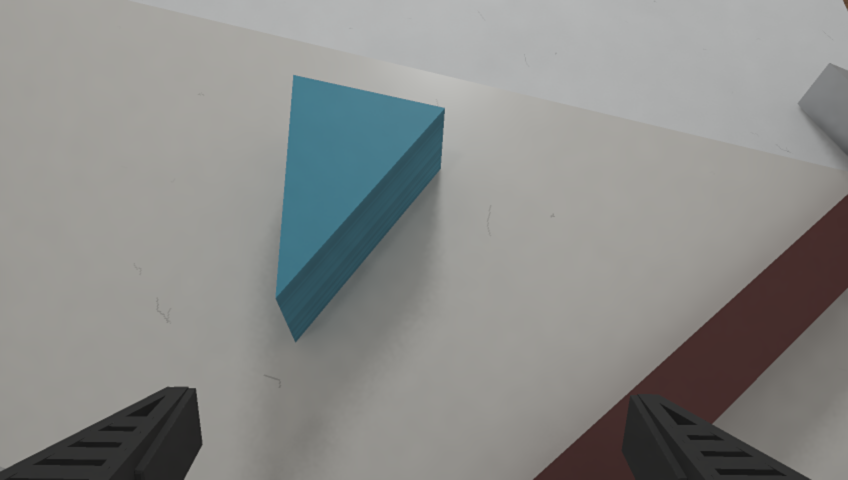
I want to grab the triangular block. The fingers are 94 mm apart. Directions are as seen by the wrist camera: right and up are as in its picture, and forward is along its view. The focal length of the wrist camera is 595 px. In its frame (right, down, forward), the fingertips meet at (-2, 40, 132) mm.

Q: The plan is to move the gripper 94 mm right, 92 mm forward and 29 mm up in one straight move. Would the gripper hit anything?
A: Yes

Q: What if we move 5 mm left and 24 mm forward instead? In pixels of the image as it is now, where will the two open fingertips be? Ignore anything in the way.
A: (214, 389) and (574, 394)

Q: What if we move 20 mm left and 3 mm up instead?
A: (106, 400) and (534, 407)

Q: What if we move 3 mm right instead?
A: (213, 415) and (637, 422)

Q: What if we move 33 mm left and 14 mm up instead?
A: (48, 351) and (474, 358)

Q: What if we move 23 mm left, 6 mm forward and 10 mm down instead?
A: (111, 451) and (518, 457)

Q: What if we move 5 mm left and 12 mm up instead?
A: (178, 363) and (603, 370)

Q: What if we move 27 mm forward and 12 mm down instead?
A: (238, 429) and (591, 434)
